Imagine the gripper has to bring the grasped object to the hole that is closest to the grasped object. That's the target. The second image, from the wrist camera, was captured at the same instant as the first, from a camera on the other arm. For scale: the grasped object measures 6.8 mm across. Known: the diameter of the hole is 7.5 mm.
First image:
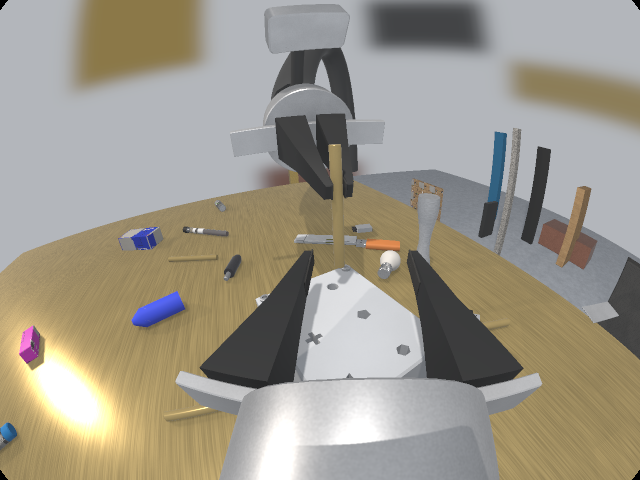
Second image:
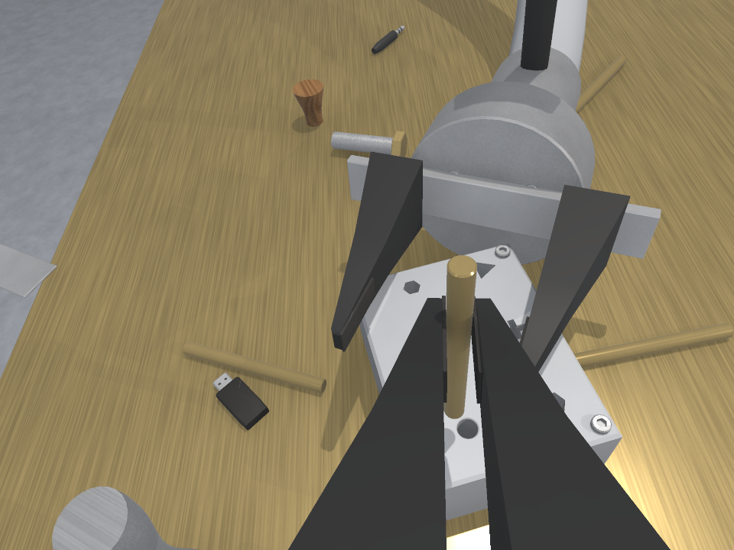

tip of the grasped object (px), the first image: [339, 265]
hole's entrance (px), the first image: [332, 286]
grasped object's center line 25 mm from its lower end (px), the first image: [338, 230]
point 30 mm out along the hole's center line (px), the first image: [331, 247]
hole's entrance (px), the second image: [467, 428]
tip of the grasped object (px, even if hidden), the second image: [454, 410]
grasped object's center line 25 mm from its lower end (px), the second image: [456, 373]
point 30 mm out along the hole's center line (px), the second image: [471, 389]
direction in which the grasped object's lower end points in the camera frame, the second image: [0.10, 0.63, 0.77]
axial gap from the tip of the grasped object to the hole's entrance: 15 mm
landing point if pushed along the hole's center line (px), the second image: [453, 428]
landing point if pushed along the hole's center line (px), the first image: [340, 284]
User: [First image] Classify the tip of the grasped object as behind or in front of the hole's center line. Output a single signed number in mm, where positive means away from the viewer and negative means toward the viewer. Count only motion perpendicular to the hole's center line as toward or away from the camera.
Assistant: 1
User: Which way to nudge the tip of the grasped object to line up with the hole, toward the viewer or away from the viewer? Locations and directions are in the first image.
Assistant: toward
